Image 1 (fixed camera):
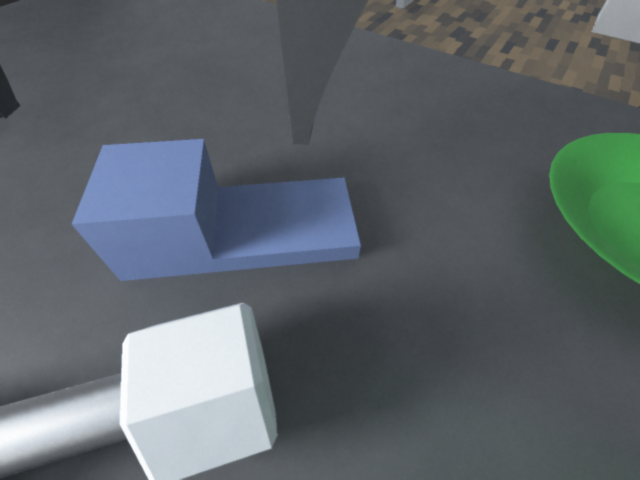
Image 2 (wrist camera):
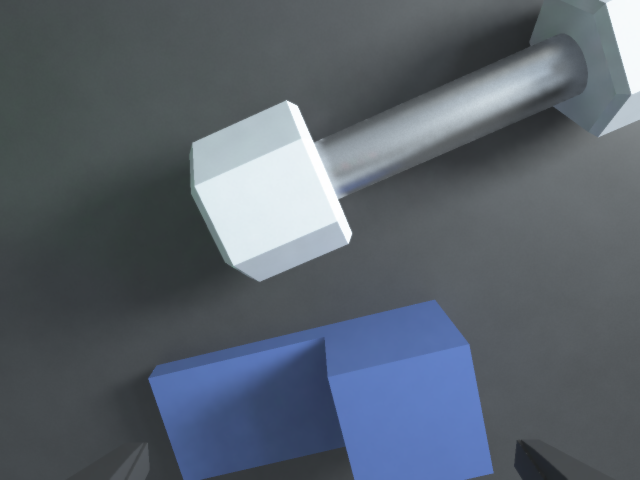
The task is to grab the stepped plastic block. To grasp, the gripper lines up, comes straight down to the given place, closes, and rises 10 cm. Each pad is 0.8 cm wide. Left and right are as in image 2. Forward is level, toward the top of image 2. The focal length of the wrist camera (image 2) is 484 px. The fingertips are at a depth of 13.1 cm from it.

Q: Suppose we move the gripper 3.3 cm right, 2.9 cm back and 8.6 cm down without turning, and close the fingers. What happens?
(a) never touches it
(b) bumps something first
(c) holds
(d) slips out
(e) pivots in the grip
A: c

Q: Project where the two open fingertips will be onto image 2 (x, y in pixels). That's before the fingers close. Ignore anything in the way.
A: (287, 387) and (502, 386)

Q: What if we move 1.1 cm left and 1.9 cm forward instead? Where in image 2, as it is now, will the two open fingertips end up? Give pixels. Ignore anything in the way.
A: (100, 392) and (479, 390)

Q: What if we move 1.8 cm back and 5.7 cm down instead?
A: (199, 403) and (451, 402)
